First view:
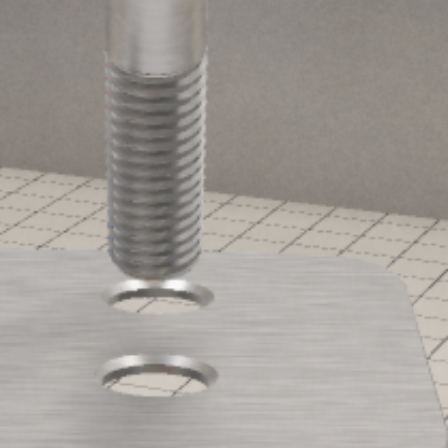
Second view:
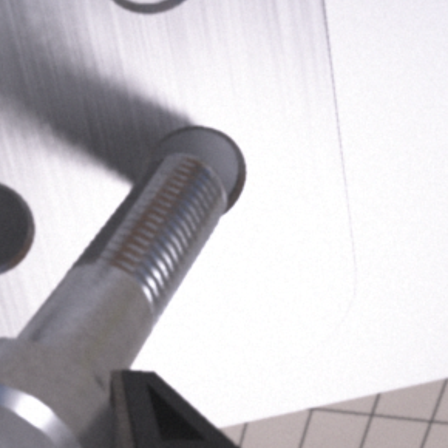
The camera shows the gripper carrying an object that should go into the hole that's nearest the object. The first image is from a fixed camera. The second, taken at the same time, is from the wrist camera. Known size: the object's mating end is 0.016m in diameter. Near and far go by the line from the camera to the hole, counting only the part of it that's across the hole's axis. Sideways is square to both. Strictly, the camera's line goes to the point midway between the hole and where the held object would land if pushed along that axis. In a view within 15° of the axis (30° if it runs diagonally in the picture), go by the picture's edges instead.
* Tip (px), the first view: [155, 253]
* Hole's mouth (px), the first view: [157, 296]
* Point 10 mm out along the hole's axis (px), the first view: [158, 238]
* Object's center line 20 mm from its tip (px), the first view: [155, 157]
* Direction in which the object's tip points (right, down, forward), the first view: [0.02, 0.66, 0.75]
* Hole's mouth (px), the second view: [194, 177]
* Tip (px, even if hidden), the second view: [183, 194]
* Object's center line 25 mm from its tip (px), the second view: [138, 260]
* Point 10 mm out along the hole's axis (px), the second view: [202, 197]
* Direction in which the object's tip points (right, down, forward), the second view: [0.40, -0.54, 0.74]
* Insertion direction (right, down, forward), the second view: [0.00, -0.50, 0.86]
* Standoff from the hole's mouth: 8.3 mm
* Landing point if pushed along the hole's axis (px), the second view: [177, 178]
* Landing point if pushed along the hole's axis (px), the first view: [154, 301]
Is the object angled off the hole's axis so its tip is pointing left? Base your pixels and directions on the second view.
No
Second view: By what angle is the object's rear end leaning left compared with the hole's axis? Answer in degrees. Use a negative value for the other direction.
+24
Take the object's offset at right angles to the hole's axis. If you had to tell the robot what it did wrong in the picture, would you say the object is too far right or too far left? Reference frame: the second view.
I'd say it's too far left.
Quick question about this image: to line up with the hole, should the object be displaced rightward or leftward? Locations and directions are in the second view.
It should be displaced rightward.
